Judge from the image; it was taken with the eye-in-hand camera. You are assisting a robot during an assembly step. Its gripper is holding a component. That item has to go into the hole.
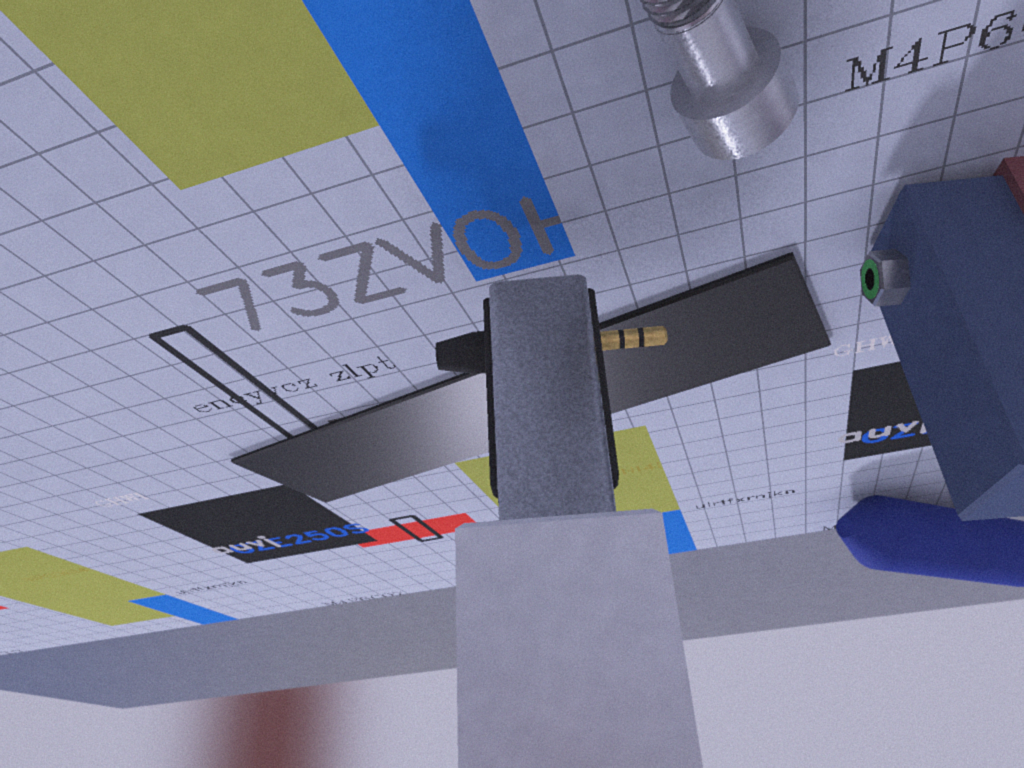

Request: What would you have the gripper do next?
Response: Move the component 6.7 mm up in the image and 1.0 mm farther from the camera. Then slide it straight in.

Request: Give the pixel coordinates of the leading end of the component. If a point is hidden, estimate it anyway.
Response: (666, 335)

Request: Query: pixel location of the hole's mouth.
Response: (870, 279)

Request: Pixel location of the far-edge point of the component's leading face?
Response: (665, 334)

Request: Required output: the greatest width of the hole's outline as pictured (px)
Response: 22 px

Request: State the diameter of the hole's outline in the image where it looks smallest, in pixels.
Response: 10 px

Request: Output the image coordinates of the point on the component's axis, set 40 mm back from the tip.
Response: (448, 355)

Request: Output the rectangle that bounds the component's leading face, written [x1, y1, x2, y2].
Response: [664, 328, 667, 341]

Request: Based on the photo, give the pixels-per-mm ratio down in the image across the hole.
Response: 5.6

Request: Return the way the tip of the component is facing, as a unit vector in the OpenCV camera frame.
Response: [0.99, -0.09, -0.04]

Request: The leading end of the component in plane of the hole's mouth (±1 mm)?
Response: No

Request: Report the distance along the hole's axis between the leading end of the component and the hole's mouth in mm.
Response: 37.3 mm

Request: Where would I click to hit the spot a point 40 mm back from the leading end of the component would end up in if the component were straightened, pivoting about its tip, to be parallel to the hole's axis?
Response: (448, 354)
